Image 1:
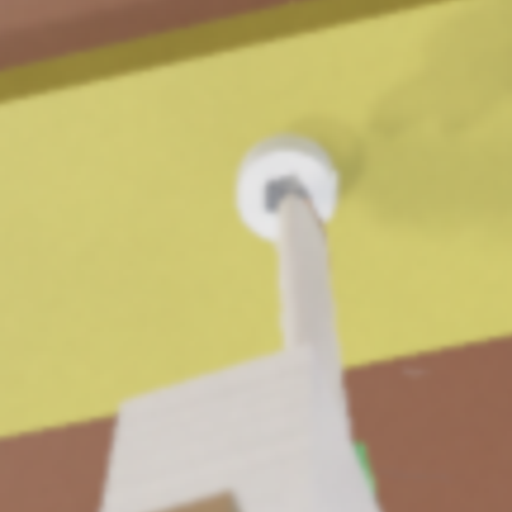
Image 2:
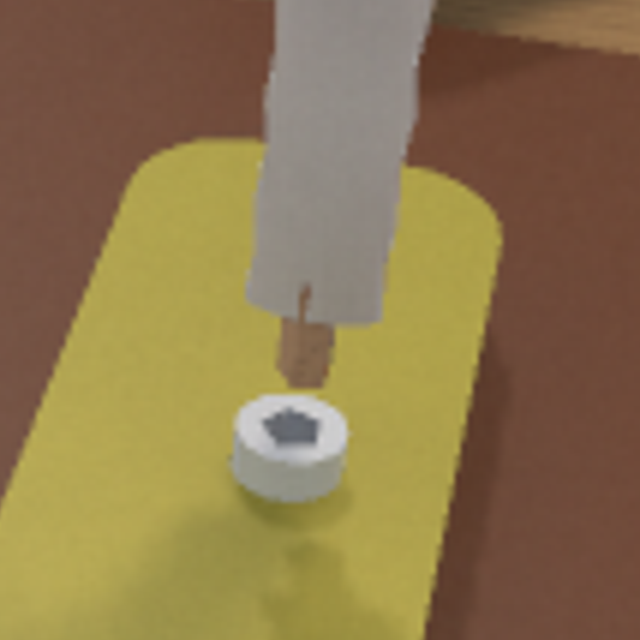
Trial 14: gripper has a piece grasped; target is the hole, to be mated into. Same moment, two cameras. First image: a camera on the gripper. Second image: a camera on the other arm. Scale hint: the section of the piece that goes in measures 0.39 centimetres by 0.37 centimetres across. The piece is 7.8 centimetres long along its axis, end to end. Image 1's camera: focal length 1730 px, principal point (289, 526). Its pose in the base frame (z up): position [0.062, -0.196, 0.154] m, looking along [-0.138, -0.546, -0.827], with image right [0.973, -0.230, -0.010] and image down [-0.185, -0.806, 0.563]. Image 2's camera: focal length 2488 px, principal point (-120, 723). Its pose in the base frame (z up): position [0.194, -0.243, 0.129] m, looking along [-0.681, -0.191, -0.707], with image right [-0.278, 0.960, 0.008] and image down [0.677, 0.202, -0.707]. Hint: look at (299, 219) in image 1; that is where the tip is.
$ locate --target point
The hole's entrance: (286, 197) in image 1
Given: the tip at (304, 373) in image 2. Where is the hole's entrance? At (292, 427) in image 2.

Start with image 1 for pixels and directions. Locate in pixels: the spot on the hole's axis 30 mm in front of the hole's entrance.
(281, 369)

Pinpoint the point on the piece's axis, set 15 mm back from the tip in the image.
(307, 304)

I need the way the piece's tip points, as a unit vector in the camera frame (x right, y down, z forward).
[-0.04, -0.57, 0.82]

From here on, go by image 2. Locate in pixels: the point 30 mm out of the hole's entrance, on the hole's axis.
(350, 59)

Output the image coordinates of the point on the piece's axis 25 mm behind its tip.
(344, 65)

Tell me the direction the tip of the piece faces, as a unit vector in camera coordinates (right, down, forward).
[0.02, 0.68, 0.73]

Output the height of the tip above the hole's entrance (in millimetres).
5.9 mm

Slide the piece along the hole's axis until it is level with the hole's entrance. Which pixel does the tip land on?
(293, 439)

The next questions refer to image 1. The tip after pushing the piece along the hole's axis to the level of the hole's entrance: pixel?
(300, 190)

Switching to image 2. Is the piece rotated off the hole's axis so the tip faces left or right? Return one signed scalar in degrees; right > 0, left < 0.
1

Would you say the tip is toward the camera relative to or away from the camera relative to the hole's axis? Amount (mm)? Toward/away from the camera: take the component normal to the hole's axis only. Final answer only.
Toward, 1.3 mm

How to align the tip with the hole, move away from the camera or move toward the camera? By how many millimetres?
Away, 1.3 mm

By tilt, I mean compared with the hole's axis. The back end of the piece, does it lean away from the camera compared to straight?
No

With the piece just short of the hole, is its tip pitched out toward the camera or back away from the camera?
Back away from the camera
